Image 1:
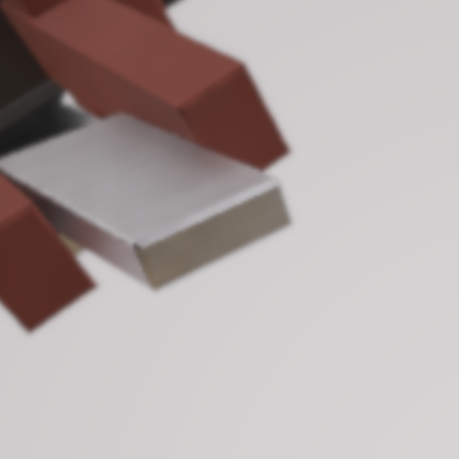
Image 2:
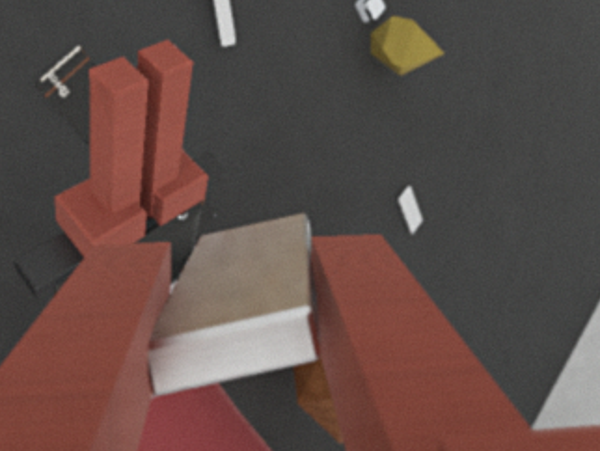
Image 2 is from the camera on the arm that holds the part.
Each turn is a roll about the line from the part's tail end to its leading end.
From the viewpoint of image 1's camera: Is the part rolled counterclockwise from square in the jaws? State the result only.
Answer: no
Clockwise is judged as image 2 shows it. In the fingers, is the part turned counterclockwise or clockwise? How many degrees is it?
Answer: counterclockwise, 12 degrees
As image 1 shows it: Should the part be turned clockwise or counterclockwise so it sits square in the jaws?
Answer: counterclockwise
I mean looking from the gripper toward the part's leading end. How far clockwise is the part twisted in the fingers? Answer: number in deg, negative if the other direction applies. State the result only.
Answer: -12
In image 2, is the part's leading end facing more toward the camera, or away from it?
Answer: away
